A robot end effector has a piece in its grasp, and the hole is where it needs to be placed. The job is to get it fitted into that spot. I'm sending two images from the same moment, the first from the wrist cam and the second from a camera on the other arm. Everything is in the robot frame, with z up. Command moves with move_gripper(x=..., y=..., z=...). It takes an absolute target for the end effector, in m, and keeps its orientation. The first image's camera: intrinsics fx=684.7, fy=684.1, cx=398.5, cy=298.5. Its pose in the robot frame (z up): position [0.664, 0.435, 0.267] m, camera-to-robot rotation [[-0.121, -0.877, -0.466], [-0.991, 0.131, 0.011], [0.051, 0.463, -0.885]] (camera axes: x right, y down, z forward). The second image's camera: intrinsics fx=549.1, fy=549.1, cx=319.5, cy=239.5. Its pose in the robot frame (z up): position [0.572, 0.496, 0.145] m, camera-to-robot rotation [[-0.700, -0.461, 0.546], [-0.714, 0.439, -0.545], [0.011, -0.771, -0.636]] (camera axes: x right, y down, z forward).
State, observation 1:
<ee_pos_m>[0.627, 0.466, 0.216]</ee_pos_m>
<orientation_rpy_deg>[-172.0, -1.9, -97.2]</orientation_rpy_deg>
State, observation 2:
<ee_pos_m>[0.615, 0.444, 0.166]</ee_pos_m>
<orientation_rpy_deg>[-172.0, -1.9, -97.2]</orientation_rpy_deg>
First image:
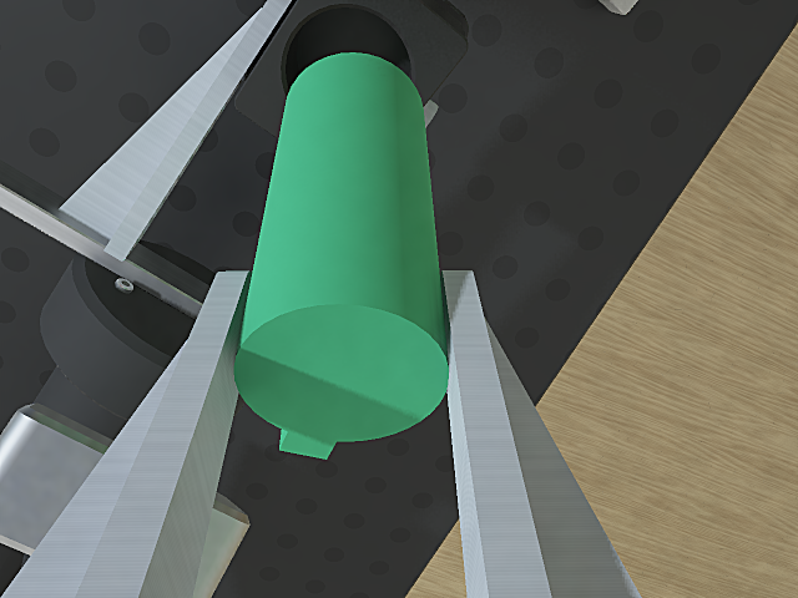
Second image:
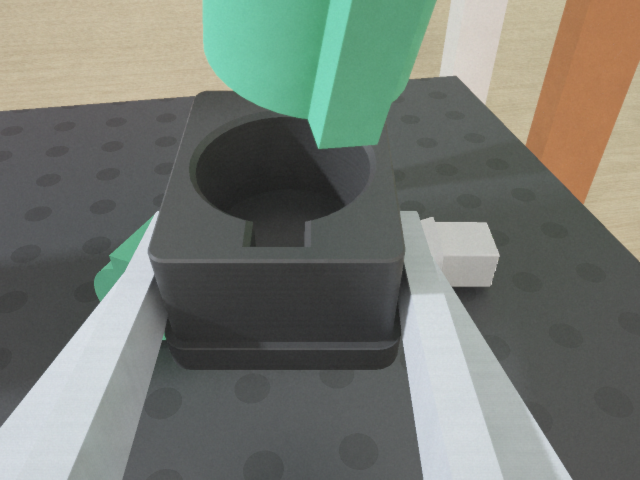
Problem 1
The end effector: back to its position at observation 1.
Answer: move_gripper(x=0.627, y=0.466, z=0.216)
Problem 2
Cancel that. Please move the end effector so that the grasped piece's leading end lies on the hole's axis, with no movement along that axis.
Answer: move_gripper(x=0.619, y=0.446, z=0.166)
